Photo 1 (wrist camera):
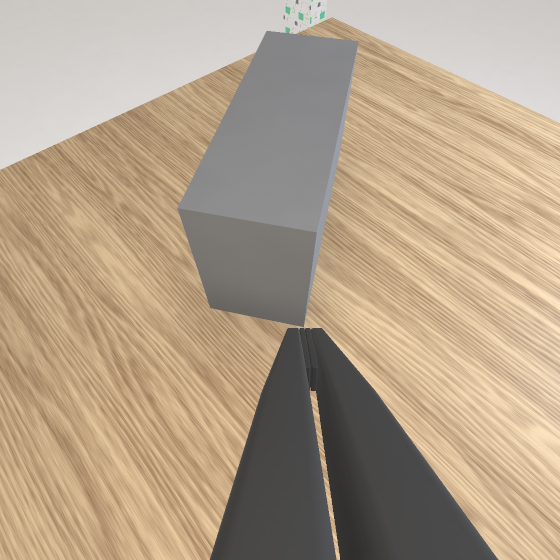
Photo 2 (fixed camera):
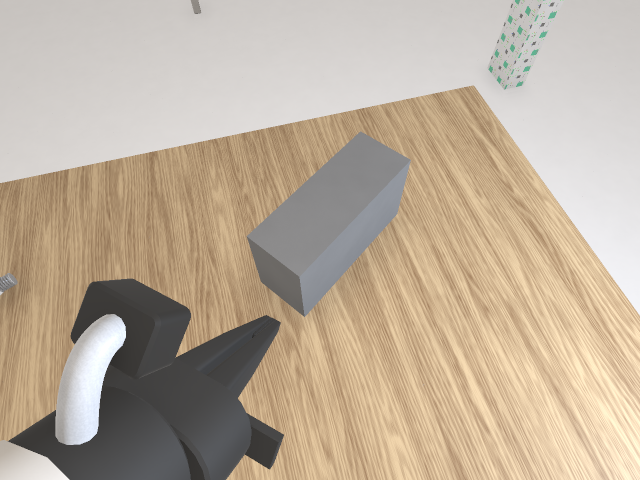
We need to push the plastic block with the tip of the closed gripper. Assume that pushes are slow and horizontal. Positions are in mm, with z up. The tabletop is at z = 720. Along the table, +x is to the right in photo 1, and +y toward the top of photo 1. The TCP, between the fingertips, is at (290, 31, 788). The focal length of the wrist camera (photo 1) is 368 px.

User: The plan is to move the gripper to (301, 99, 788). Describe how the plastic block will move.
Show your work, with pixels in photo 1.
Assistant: The push goes from (304, 338) to (320, 205).
In photo 1, it goes mostly up.
The center of mass is at (284, 174). Projected to the push's height, it's at (285, 140).
The push's line passes right of the center of mass.
Pushing up, right of the center of mass, turns it counterclockwise.
Answer: It slides, and turns counterclockwise by about 5° (seen from above).
